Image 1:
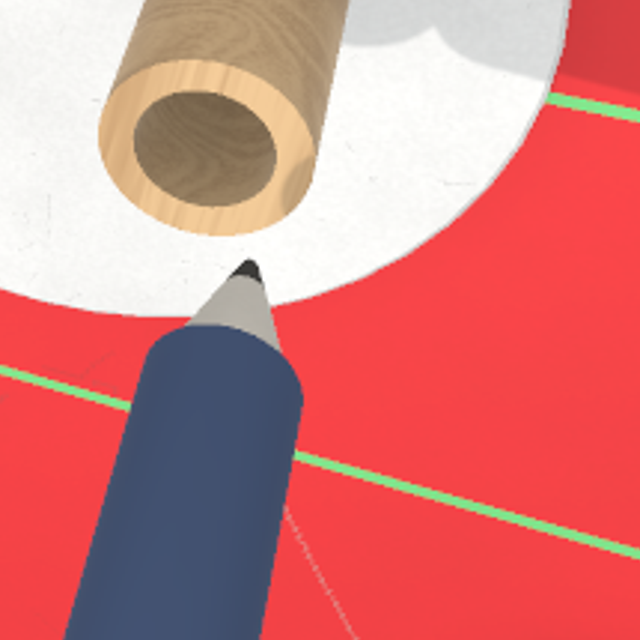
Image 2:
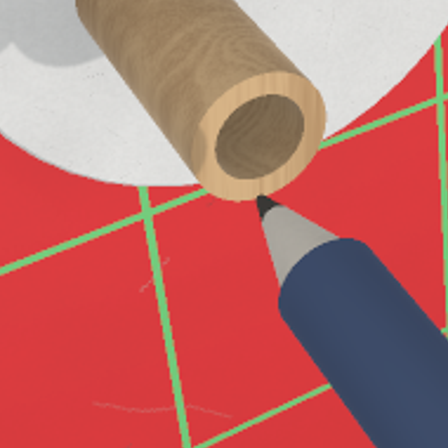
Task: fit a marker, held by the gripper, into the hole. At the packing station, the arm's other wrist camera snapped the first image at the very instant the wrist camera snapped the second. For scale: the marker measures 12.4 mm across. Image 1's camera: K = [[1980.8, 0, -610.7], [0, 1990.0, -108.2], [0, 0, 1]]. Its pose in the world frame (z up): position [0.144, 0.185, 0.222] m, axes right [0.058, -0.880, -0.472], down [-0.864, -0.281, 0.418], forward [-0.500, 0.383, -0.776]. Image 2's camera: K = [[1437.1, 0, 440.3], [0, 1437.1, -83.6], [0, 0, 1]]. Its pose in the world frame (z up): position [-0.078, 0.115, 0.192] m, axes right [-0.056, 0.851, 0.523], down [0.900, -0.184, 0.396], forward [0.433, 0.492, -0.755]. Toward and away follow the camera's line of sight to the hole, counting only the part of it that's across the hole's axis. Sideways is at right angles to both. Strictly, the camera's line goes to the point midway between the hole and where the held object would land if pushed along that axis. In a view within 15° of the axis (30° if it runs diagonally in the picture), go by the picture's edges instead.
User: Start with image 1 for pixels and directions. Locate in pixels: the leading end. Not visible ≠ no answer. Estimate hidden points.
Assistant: [250, 264]
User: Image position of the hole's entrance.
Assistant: [203, 149]
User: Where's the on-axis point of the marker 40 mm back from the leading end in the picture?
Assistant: [178, 569]
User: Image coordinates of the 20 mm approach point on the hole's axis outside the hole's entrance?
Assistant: [169, 267]
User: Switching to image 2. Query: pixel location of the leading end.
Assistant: [260, 198]
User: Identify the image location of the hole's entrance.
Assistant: [260, 137]
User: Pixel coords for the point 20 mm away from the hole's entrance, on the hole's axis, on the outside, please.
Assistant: [330, 221]
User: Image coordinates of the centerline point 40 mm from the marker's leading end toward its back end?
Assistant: [429, 414]
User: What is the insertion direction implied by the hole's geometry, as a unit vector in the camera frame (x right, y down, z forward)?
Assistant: [-0.52, -0.40, 0.76]
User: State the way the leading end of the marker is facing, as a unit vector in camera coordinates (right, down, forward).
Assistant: [-0.52, -0.40, 0.76]
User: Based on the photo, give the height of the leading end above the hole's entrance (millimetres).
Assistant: 13.7 mm
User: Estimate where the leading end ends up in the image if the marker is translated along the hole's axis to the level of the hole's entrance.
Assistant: [215, 141]
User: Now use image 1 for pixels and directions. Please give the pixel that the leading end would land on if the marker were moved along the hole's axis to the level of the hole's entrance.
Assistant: [269, 183]
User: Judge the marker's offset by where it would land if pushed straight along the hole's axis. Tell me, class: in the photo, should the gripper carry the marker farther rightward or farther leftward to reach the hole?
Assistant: It should carry it farther leftward.
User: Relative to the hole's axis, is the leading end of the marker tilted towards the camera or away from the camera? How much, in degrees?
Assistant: 0.0°
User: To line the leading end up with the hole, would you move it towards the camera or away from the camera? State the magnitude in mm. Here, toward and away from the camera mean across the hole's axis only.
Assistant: Towards, 1.7 mm
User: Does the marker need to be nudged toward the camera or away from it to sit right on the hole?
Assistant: Toward it
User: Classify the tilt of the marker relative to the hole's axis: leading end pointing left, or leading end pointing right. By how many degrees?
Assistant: 0.0°
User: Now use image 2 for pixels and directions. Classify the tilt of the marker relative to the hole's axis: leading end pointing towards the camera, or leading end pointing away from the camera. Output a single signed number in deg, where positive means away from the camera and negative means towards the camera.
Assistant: 0.0
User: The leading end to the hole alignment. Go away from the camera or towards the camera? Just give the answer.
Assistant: Away
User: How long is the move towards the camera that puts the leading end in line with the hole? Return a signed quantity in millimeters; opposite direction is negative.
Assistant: -4.5
